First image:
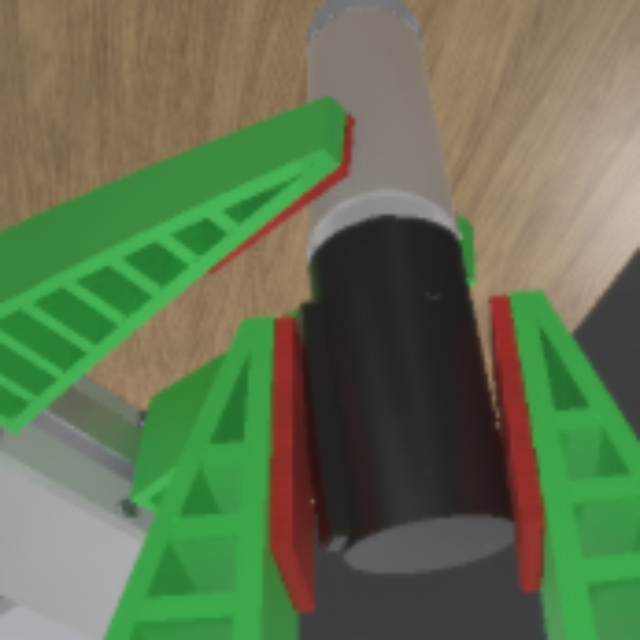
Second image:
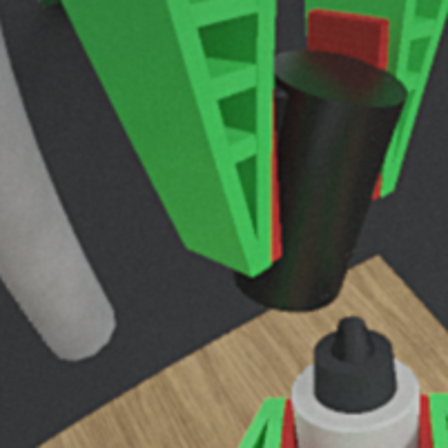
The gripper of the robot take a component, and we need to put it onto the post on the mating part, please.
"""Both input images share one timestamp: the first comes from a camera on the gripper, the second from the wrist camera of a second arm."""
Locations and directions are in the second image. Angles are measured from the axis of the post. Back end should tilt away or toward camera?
away
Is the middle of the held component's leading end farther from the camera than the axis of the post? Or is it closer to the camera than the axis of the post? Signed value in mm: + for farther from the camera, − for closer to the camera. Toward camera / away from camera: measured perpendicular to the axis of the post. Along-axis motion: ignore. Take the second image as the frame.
9.6
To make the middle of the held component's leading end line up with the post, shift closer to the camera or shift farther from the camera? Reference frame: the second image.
Closer
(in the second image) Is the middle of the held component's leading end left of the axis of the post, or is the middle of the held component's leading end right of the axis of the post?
Left
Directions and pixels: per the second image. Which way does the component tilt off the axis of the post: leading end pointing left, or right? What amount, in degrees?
16 degrees left
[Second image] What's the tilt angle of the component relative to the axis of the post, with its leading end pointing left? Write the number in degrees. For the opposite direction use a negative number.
16
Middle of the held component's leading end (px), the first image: (384, 259)
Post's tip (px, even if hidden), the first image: (391, 316)
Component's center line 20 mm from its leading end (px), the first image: (408, 401)
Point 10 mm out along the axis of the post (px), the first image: (396, 365)
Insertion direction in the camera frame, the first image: [-0.11, -0.71, 0.69]
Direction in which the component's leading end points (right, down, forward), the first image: [-0.17, -0.90, 0.41]
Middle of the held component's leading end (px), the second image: (287, 275)
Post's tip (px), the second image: (351, 323)
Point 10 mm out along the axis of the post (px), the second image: (348, 270)
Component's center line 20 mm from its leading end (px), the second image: (311, 179)
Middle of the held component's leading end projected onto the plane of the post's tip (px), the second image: (290, 300)
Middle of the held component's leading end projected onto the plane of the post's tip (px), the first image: (382, 236)
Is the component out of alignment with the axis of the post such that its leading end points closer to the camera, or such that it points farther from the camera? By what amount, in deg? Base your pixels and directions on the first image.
20 degrees closer
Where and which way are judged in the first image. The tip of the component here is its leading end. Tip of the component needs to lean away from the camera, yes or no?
Yes
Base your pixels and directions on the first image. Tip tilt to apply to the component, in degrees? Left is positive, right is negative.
-3°
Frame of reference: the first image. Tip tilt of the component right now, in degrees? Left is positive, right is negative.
+3°
